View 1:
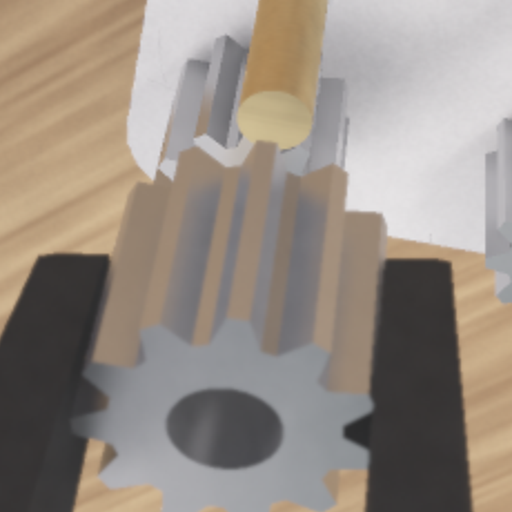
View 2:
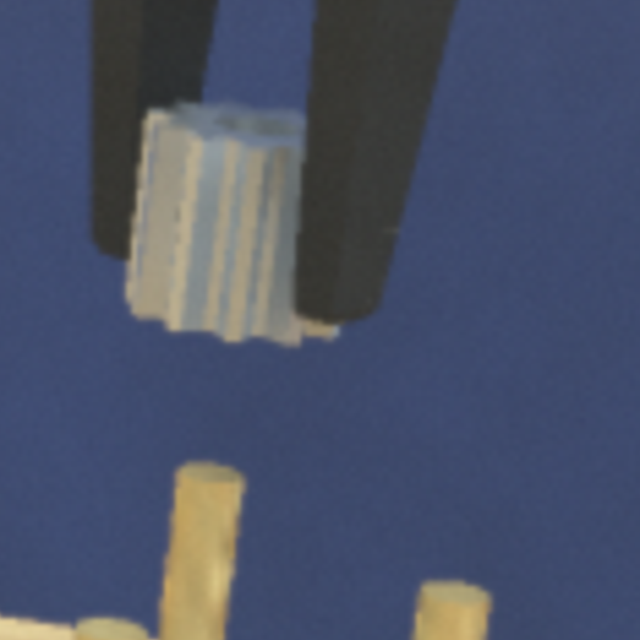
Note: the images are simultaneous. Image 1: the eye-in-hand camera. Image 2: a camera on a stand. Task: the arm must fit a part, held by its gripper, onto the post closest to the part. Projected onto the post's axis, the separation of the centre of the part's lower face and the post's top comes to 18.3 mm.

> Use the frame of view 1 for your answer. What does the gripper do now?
It's lined up and straight, so guide it straight on.
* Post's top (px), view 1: (274, 120)
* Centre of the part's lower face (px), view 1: (254, 246)
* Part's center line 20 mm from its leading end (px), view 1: (226, 418)
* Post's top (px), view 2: (211, 473)
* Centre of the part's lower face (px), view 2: (234, 314)
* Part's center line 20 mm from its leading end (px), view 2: (257, 136)
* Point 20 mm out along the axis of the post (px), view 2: (233, 300)
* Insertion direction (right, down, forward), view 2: [-0.10, 0.91, 0.41]
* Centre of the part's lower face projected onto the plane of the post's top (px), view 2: (214, 473)
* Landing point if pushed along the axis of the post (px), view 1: (274, 117)
